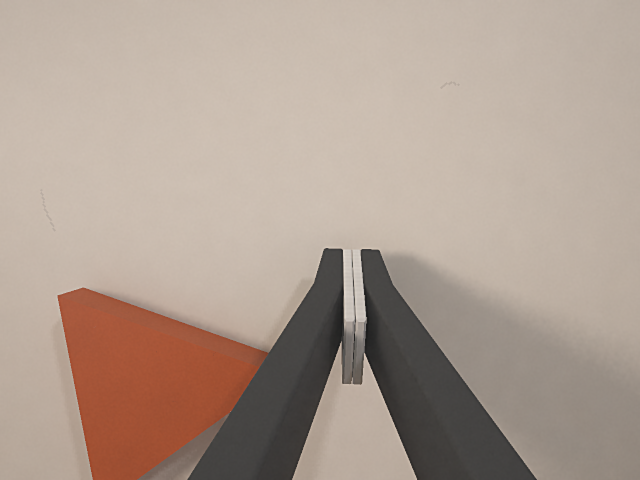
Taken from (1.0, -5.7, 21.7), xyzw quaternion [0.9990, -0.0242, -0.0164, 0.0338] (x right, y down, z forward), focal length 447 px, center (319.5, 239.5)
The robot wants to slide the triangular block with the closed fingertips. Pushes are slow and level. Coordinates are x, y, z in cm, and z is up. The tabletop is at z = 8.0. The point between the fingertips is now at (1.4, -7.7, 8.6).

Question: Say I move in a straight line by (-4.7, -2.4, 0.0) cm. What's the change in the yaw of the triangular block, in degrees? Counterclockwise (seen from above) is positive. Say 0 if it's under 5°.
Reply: -31
